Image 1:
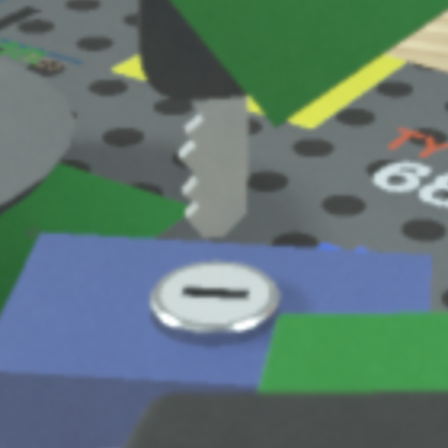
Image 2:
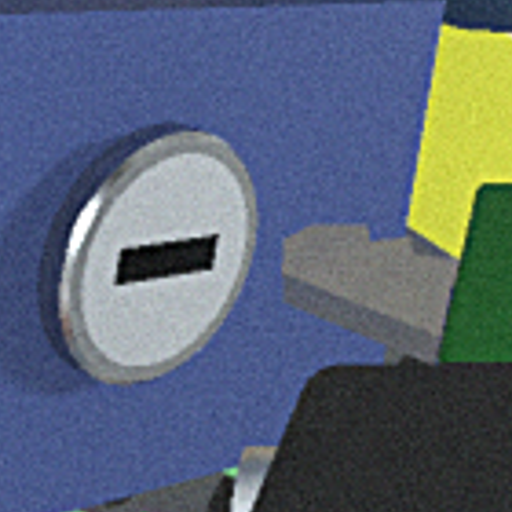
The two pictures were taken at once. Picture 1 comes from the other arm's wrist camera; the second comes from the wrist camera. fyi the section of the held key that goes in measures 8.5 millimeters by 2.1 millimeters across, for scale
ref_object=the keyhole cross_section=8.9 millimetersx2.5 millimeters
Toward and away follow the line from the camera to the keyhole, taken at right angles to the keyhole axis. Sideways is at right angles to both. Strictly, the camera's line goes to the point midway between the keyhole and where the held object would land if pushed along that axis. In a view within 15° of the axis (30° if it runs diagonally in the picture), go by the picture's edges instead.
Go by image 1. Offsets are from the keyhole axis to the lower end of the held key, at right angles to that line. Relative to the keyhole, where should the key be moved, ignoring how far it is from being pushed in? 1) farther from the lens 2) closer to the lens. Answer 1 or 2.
1
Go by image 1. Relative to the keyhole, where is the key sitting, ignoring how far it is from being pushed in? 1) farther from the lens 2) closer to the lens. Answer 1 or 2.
2
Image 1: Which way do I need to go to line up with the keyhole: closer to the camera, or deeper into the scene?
Deeper into the scene.
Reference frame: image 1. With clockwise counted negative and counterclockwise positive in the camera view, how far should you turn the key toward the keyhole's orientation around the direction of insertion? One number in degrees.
-17°
